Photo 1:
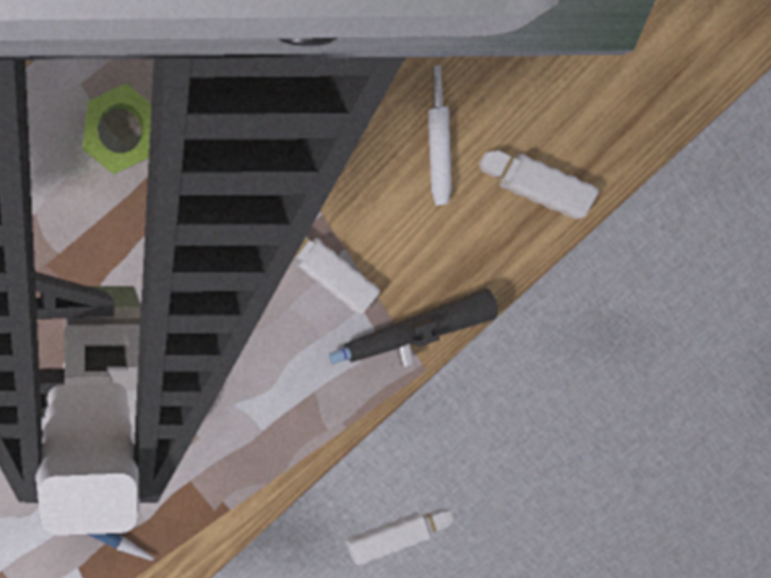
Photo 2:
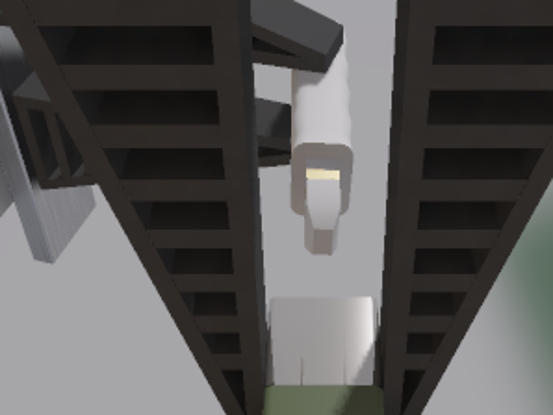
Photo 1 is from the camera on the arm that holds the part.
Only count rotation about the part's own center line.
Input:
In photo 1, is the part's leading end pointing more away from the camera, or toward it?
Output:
away
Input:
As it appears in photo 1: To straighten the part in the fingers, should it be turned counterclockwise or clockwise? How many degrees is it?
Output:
3° clockwise
